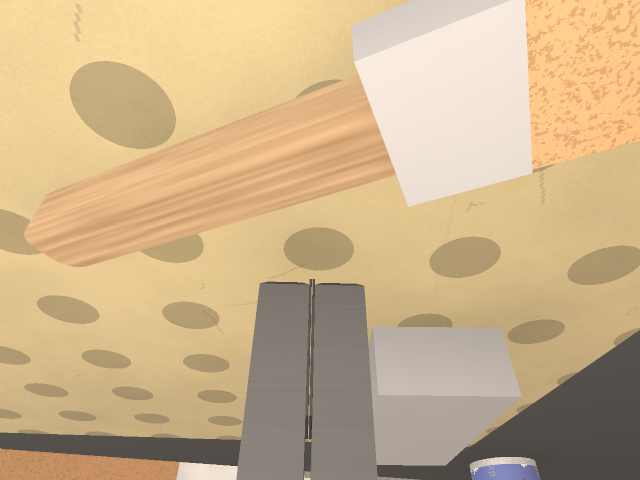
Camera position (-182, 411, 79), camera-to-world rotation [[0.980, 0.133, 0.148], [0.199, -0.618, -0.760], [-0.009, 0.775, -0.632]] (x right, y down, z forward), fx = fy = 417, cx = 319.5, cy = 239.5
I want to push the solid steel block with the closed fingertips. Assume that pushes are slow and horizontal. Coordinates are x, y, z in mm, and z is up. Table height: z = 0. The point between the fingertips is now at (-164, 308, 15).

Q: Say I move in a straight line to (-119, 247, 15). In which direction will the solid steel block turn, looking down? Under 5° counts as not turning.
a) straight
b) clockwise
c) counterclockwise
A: a

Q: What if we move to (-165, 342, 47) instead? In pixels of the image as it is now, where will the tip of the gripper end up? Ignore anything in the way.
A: (339, 351)

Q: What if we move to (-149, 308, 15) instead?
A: (363, 303)
